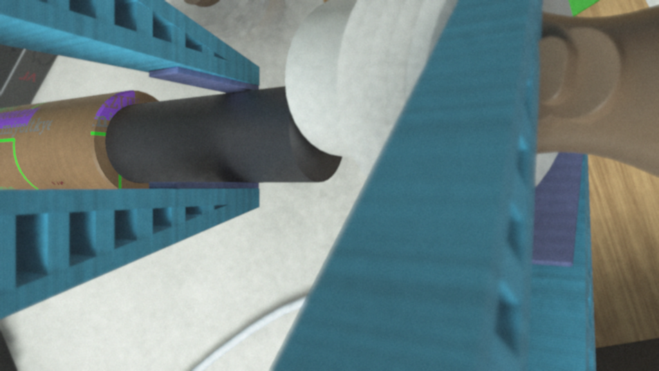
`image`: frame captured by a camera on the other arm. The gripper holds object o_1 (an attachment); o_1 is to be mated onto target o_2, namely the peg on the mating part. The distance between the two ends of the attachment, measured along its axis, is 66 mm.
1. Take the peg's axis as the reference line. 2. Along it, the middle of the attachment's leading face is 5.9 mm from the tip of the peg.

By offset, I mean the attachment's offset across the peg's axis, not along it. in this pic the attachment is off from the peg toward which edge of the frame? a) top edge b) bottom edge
a
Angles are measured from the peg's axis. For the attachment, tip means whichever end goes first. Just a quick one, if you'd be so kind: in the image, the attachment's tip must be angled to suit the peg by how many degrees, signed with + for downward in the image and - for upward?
+6.5°
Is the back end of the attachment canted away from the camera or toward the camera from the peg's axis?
toward
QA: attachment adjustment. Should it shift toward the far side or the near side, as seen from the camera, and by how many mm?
Near side, 4.2 mm
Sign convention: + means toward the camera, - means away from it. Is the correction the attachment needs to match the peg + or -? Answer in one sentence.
The correction is +.
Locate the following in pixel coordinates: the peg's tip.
(319, 132)
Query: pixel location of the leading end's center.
(348, 78)
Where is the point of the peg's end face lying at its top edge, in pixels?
(314, 82)
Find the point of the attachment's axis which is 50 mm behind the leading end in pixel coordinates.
(575, 86)
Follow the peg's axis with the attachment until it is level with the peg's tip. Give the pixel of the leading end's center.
(325, 81)
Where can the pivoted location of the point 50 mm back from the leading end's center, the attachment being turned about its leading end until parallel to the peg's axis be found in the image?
(612, 47)
